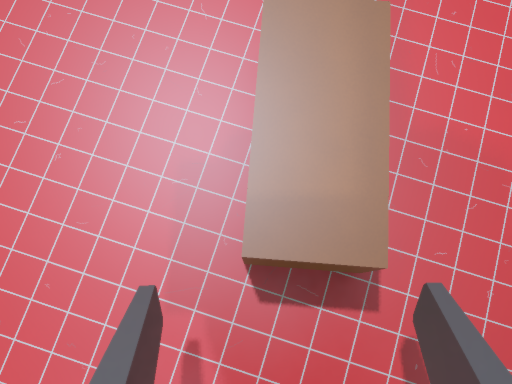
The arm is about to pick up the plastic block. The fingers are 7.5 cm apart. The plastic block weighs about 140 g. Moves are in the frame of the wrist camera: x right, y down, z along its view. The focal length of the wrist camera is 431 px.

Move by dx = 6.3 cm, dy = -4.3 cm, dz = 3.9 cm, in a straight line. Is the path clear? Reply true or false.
false
